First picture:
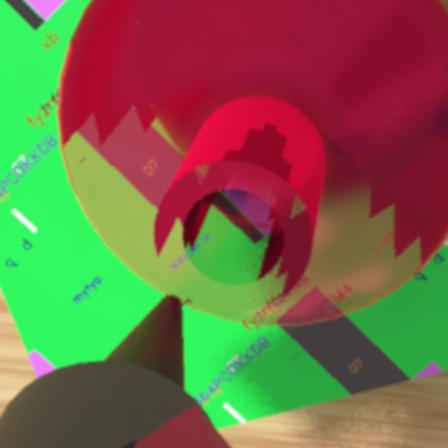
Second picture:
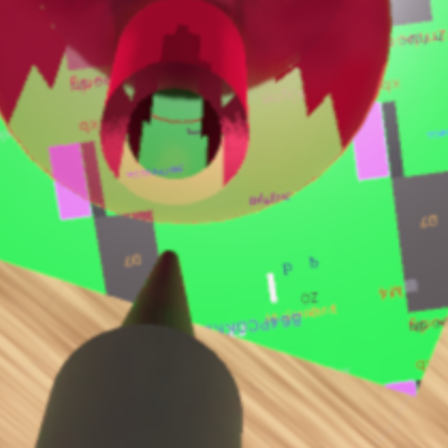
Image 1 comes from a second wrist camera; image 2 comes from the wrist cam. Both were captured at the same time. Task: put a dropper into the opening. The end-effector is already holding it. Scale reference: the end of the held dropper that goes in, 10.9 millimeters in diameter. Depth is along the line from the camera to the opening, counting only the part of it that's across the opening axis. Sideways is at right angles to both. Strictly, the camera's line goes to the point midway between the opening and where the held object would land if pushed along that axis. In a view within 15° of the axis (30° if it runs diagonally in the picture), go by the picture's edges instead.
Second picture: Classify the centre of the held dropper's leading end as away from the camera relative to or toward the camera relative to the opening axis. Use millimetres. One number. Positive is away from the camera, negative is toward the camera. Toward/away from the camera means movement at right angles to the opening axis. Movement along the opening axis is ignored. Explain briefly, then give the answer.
The second picture: tip at (169, 259), opening at (174, 133)
The first picture: tip at (171, 305), opening at (233, 237)
Let g be the gap along the axis, d the offset away from the second picture's camera, and s the offset to the right in the second picture
s ≈ 0.6 mm
In the second picture it looks 13.1 mm out along the axis: 0.31 g + 0.95 d = 13.1
In the first picture it looks 8.0 mm out along the axis: 0.33 g - 0.6 d + 0.73 s = 8.0
Solving: g = 30.1 mm, d = 4.0 mm
Answer: 4.0
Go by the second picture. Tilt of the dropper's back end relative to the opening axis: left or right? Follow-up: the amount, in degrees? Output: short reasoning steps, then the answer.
Tip at (169, 259)
30 mm back along its center line: (148, 393)
If it were straight, that would be at (158, 392)
The difference has a component of 9.9 px left
At about 11.45 px/mm, that's 9.9 / 11.45 = 0.9 mm
Its back end leans asin(0.9 / 30) = 2° that way, so its tip points right
Answer: left, 2°
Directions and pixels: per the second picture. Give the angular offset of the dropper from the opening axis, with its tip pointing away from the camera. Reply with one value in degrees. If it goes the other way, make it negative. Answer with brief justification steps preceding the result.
If it were straight, the dropper would be seen about 23° from end-on
It's seen about 23° from end-on
Its back end leans 23 - 23 = 0°
Answer: 0
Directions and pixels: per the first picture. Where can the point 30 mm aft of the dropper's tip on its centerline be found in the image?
(117, 445)
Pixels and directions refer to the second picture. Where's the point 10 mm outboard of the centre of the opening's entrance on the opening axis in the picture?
(172, 160)
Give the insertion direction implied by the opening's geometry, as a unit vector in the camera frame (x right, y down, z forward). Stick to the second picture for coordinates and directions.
[0.00, -0.22, 0.98]
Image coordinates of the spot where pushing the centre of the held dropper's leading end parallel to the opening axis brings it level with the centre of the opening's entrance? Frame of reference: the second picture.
(176, 164)
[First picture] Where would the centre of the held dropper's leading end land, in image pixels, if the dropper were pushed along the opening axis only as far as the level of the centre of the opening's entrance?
(210, 211)
